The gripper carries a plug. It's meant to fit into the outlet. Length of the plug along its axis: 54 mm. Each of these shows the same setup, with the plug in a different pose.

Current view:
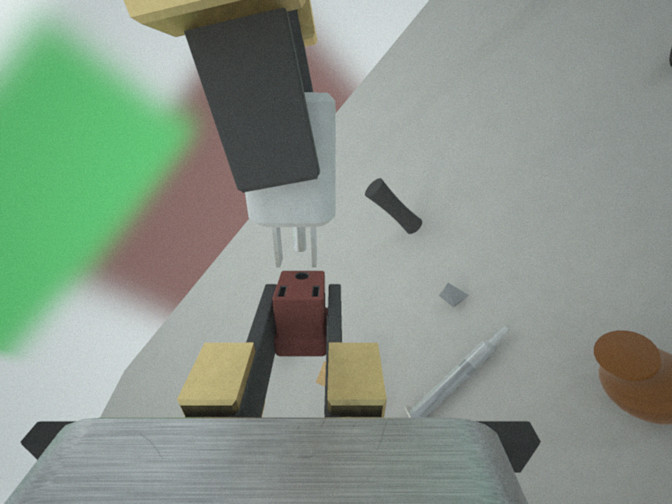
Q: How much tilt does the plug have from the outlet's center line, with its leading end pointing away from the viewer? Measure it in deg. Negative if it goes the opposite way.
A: 0

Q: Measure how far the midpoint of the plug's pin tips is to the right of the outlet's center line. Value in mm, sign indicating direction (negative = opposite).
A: 0

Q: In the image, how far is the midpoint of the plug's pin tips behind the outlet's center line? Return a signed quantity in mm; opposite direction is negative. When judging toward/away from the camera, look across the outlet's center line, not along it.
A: 0

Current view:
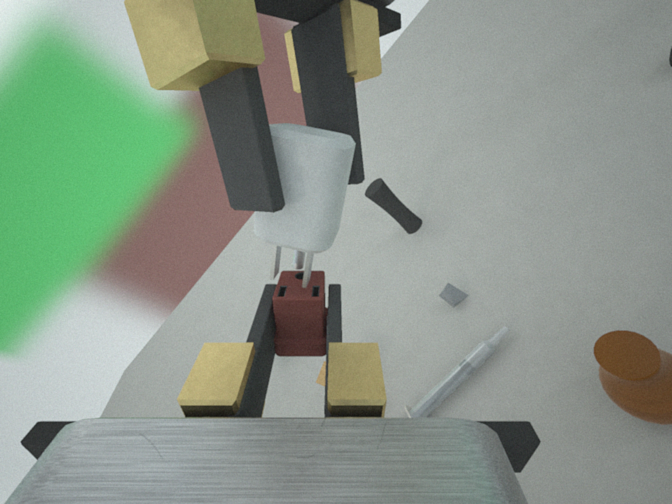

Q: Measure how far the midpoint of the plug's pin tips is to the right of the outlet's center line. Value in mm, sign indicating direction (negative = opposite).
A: -2

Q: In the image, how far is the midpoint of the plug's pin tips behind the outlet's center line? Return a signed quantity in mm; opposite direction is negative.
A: 4

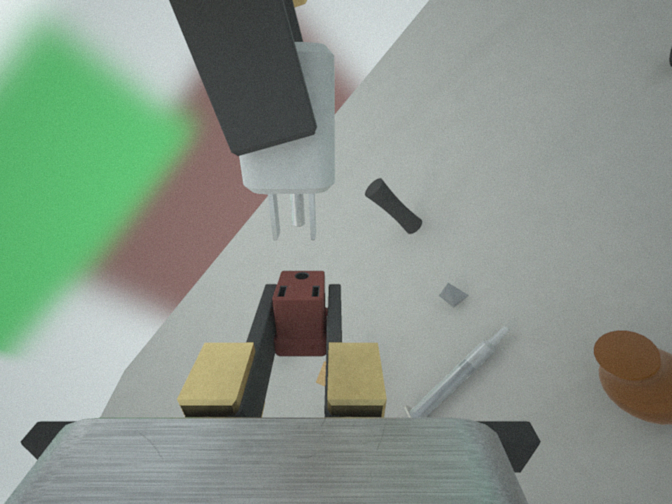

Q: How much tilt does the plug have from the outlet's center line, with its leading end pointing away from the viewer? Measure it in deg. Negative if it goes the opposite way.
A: 0

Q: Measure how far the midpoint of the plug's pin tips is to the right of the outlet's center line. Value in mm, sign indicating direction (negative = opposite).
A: 0

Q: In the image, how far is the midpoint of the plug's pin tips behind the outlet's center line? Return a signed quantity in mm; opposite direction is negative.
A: 0

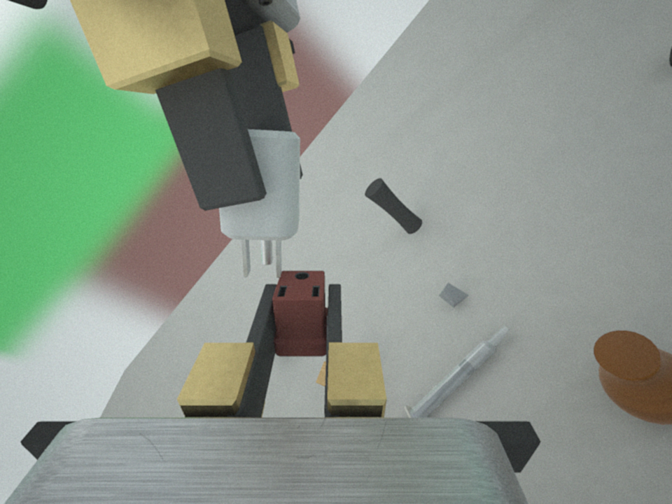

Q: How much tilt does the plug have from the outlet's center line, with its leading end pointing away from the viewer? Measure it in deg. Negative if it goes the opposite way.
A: -5

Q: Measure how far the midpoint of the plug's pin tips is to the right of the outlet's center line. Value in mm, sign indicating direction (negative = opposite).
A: -14

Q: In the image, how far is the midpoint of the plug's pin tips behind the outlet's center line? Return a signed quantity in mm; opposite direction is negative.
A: 13

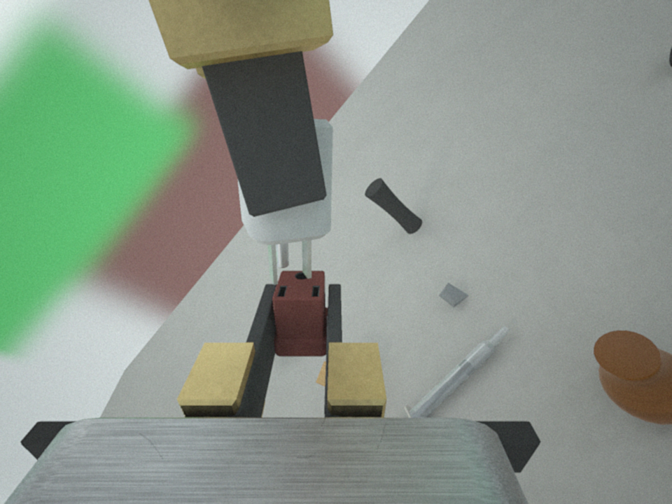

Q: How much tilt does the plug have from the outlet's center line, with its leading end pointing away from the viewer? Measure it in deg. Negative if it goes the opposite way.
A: -3

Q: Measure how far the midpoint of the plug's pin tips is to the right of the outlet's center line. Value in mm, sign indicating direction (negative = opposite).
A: -5

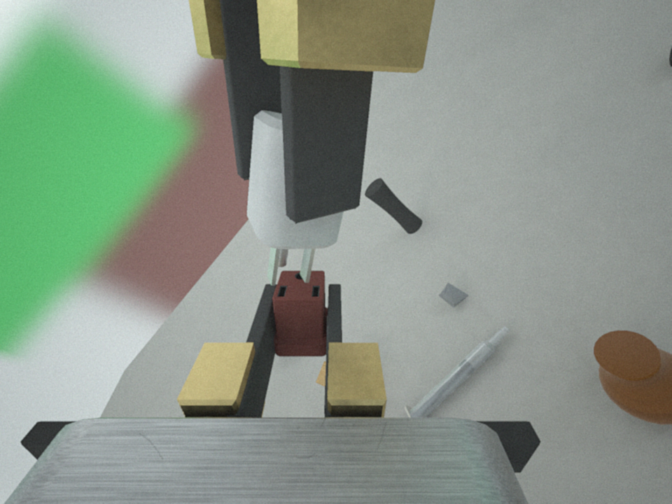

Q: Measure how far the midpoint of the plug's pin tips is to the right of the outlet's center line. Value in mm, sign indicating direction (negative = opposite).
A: -6

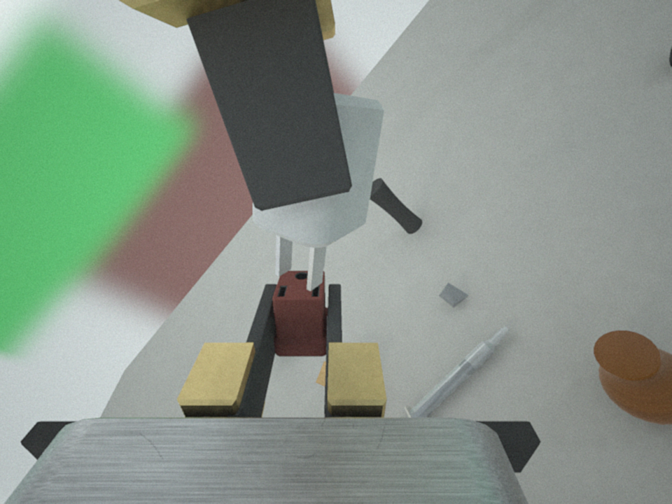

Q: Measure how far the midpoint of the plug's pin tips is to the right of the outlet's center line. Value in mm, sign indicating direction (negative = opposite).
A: 3

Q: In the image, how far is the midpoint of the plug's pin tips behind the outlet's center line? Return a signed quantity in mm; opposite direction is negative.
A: -13

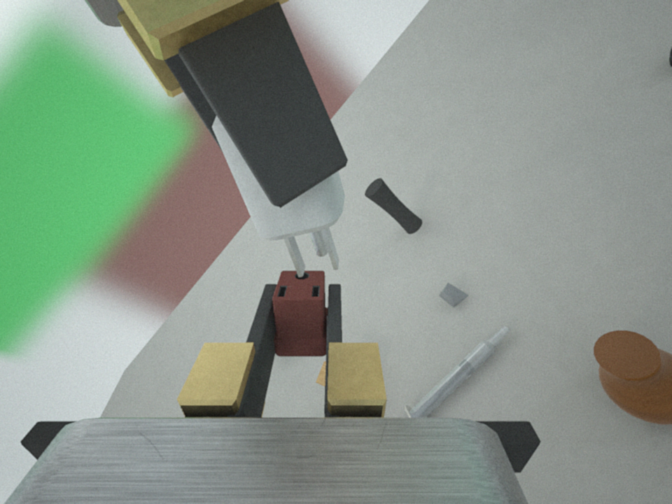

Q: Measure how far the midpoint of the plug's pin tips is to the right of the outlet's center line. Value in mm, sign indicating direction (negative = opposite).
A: 8

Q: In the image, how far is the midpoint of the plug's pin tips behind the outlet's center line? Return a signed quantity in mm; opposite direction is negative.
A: -4
